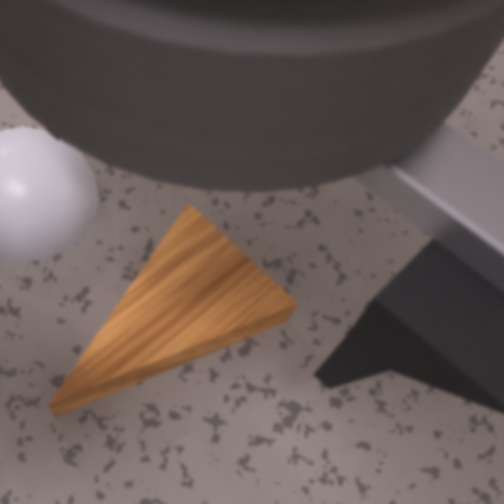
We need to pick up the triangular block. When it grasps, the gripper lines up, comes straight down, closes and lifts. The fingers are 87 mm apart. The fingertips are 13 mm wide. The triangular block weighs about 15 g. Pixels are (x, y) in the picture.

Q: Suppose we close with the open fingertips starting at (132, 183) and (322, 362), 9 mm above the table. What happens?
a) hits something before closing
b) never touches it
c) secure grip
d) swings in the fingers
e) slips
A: c
